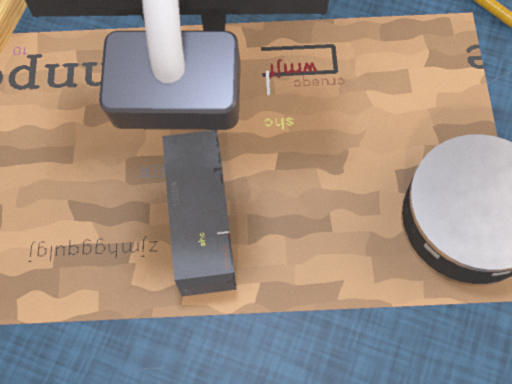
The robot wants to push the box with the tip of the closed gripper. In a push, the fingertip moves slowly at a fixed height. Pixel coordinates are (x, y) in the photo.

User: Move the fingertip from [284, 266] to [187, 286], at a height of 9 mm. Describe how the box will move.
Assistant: It slides, and turns clockwise by about 35° (seen from above).
